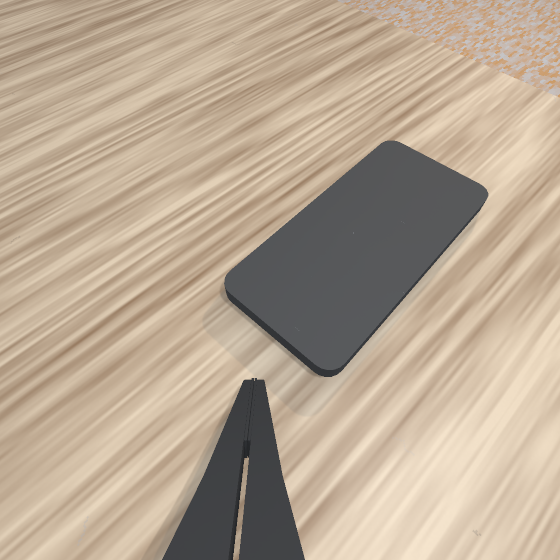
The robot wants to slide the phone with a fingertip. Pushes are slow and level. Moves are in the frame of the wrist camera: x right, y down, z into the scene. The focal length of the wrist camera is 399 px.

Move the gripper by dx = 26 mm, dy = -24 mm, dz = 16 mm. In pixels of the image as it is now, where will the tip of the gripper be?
(315, 322)

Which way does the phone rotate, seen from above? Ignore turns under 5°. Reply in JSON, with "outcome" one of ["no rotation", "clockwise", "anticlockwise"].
{"outcome": "no rotation"}
